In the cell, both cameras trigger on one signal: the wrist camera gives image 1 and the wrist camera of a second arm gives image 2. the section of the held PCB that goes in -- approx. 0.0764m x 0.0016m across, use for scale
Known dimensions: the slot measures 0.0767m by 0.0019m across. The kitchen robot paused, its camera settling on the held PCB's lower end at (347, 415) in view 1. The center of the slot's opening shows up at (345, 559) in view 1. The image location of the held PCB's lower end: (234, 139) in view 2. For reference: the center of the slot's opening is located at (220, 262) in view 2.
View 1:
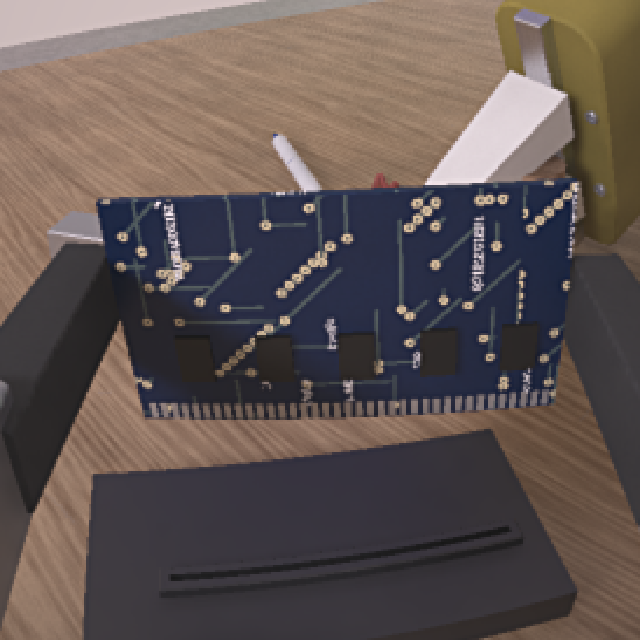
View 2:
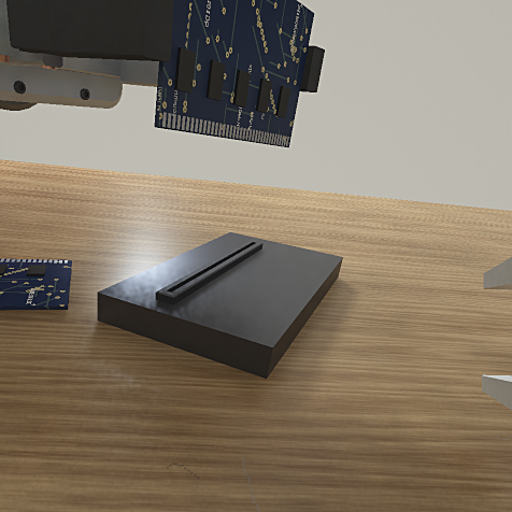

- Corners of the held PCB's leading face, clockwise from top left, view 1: (154, 413), (543, 400), (545, 405), (153, 418)
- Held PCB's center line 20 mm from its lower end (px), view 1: (342, 328)
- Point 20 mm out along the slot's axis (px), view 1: (346, 500)
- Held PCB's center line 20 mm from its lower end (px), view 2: (244, 72)
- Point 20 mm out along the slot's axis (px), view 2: (226, 209)
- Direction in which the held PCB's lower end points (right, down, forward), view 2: [-0.13, 0.91, 0.39]
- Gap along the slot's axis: 43 mm
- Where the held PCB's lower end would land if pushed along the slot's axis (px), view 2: (219, 262)
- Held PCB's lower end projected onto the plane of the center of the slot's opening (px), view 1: (345, 559)
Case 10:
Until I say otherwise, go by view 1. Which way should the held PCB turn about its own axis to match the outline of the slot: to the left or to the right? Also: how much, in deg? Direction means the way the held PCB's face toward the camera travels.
12 degrees right
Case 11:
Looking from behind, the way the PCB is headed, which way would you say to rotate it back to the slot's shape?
Counterclockwise.
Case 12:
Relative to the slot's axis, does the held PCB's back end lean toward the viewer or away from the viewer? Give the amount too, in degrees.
1 degree toward
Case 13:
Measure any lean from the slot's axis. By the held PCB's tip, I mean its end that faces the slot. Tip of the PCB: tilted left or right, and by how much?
Right by 3°
